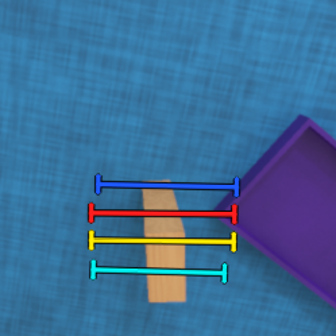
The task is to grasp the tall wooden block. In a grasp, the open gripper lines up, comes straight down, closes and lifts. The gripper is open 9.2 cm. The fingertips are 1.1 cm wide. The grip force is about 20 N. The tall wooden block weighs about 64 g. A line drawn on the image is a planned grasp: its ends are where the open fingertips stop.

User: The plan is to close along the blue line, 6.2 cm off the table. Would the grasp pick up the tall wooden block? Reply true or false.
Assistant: false
